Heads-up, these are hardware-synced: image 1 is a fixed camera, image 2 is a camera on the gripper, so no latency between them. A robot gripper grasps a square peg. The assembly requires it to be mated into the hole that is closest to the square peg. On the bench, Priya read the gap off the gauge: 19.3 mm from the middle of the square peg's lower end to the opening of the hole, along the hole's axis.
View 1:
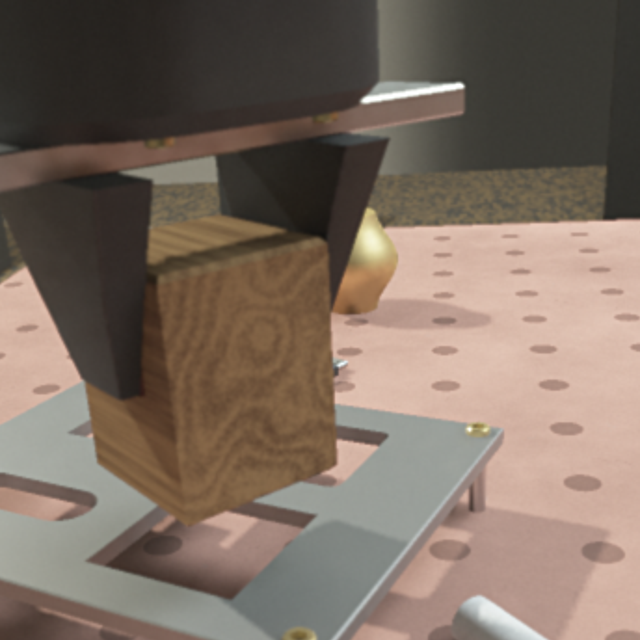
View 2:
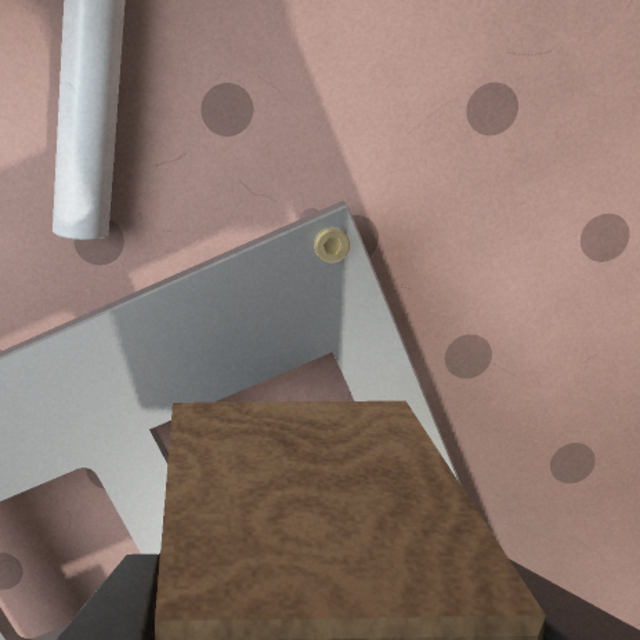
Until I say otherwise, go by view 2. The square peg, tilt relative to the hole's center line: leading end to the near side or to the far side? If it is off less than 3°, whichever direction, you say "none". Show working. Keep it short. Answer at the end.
If it were straight, the square peg would be seen about 34° from end-on
It's seen about 34° from end-on
Its back end leans 34 - 34 = 0°
Answer: none

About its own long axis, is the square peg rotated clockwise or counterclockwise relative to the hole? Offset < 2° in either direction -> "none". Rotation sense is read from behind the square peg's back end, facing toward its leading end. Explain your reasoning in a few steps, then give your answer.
Across its leading end, its midline runs from [181, 501] to [389, 499]
Matched to the hole, that would run from [191, 538] to [382, 461]
So it's rolled about 24° clockwise
Answer: Clockwise

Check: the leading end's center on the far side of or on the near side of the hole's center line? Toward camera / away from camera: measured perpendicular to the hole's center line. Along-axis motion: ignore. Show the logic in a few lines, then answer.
View 2: leading end at [285, 500], hole at [279, 472]
View 1: leading end at [215, 469], hole at [204, 537]
Let g be the gap along the axis, d the offset away from view 2's camera, and s the offset to the right in view 2
s ≈ 0.1 mm
In view 2 it looks 4.7 mm out along the axis: 0.52 g + 0.85 d = 4.7
In view 1 it looks 14.3 mm out along the axis: 0.87 g + 0.37 d - 0.33 s = 14.3
Solving: g = 19.1 mm, d = -6.1 mm
Answer: Near side
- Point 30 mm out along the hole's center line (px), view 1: [190, 417]
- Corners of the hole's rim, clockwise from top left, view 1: [84, 561], [182, 486], [317, 514], [231, 600]
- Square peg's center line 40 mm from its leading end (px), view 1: [197, 289]
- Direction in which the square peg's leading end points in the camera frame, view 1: [0.06, 0.91, 0.41]
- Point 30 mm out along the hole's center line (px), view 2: [300, 574]
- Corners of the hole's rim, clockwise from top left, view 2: [149, 429], [333, 351], [403, 513], [229, 582]
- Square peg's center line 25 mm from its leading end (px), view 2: [307, 606]
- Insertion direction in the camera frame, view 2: [-0.02, -0.25, 0.97]
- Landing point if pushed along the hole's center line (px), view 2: [273, 443]
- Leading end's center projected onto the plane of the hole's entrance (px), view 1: [223, 546]
